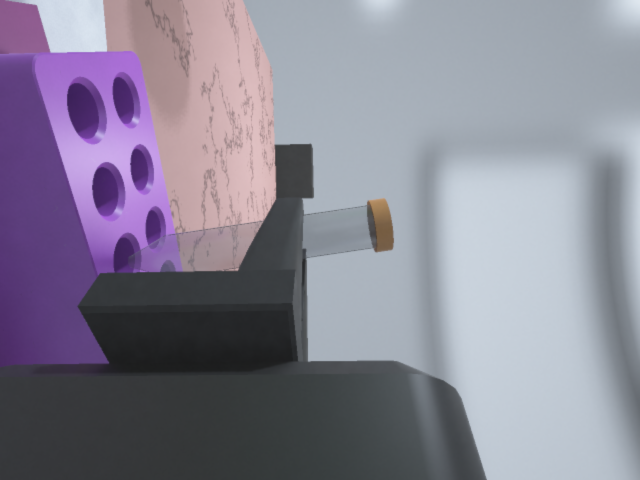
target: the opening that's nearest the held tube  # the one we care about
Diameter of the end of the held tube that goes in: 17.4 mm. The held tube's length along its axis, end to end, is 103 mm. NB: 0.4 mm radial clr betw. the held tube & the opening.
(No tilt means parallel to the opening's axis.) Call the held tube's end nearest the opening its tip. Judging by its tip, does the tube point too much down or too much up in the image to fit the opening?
down

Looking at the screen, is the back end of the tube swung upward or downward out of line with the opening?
upward

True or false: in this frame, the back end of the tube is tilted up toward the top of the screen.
True

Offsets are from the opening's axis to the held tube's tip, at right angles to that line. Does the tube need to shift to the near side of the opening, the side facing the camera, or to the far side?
far

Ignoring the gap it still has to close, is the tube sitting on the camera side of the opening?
Yes

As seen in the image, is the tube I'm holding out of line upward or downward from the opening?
downward

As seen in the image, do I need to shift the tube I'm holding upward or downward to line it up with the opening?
upward
